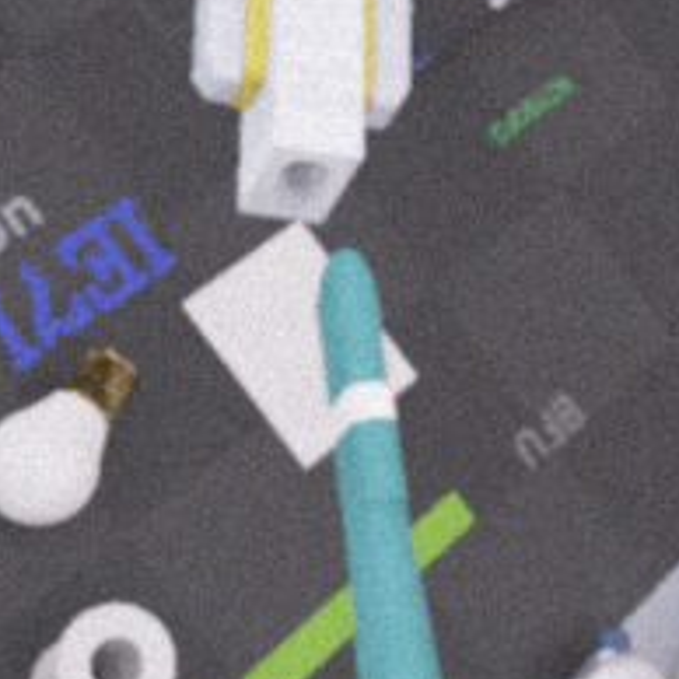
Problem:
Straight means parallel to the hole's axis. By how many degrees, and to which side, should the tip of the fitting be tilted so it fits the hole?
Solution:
8° to the right
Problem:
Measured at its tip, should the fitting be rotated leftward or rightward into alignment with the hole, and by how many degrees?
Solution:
Rightward, 8°
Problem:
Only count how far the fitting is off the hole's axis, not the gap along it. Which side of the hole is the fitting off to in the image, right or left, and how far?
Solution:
Right, 3.5 mm
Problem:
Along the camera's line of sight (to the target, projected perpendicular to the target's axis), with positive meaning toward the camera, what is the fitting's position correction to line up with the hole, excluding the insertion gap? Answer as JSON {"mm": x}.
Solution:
{"mm": 2.9}
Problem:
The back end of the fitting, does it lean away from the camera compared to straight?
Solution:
Yes
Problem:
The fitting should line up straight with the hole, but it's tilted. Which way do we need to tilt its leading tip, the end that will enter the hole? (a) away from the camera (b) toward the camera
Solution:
a
